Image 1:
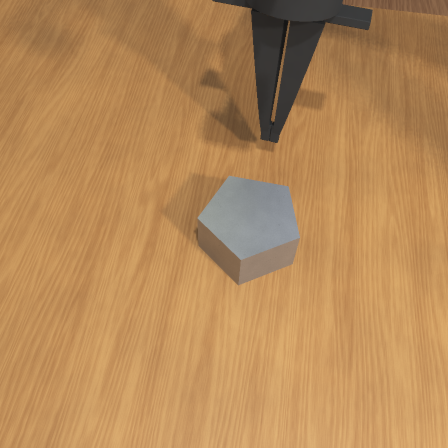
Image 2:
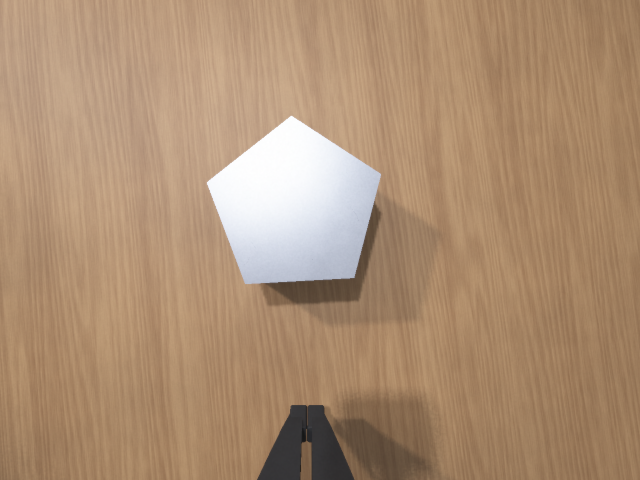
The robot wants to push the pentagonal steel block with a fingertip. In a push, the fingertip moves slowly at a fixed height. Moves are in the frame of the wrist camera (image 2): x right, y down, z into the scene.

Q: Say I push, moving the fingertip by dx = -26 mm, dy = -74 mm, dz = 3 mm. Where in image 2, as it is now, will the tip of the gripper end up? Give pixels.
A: (253, 255)

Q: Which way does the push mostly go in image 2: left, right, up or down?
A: up

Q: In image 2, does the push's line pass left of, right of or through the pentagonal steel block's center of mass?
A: Left of it

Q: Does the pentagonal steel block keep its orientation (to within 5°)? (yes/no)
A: no

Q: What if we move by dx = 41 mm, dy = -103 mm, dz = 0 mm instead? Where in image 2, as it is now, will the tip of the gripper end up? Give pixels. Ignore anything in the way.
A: (393, 194)
